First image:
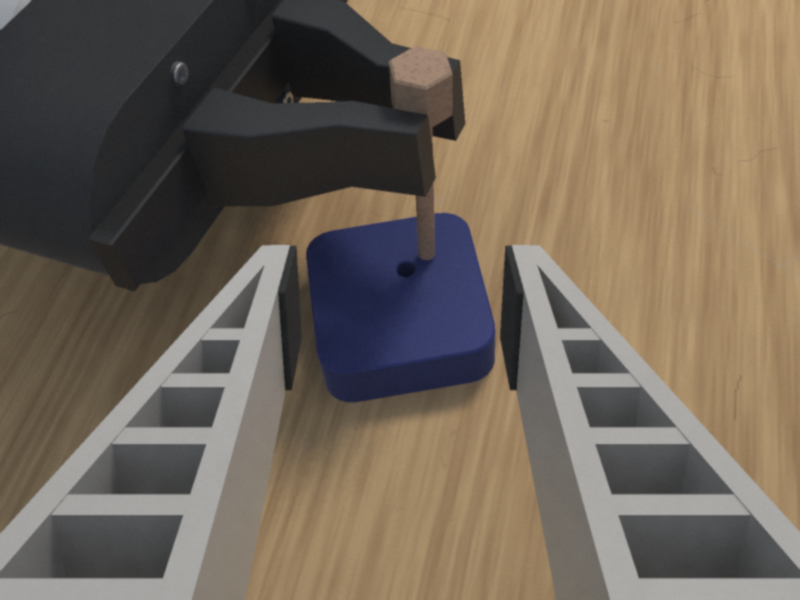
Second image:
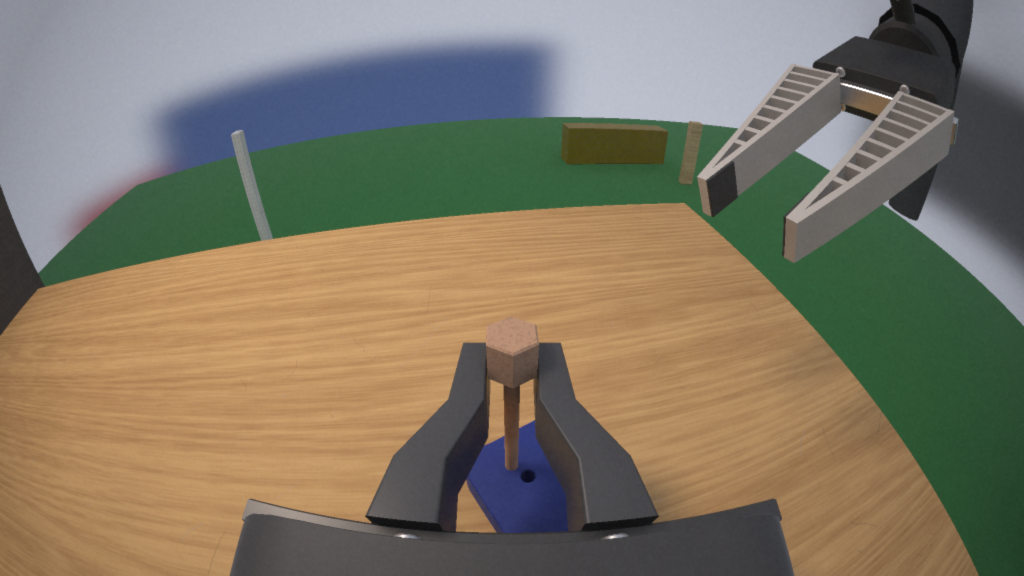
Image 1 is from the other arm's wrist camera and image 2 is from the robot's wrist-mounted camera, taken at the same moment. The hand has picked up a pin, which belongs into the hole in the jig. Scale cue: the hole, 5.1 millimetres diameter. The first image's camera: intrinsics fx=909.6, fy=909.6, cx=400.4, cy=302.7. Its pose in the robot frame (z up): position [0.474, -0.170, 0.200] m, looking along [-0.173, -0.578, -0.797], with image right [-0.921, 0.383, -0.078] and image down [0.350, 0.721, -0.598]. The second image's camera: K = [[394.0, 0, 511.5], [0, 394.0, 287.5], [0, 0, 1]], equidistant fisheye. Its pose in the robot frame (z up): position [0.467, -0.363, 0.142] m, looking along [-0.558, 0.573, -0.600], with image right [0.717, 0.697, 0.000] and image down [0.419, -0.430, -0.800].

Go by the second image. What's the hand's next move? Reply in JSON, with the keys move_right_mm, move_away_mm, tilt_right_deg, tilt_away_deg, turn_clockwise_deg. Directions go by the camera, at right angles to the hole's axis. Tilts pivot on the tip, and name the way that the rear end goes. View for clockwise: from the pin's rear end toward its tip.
{"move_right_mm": 5.9, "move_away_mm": -3.4, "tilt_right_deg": 0, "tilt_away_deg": -2, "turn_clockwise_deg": 0}
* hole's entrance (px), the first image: [405, 268]
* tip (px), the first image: [426, 253]
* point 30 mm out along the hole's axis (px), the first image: [396, 189]
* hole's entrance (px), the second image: [527, 476]
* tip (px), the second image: [511, 465]
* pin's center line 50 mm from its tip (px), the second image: [511, 369]
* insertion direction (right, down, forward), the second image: [0.00, 0.80, 0.60]
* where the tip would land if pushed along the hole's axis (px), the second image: [511, 467]
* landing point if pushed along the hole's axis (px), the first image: [426, 256]
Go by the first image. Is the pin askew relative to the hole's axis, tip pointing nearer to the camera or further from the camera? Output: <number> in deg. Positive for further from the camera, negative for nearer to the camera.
+1
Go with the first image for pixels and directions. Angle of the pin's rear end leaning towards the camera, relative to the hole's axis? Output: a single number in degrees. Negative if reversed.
+1
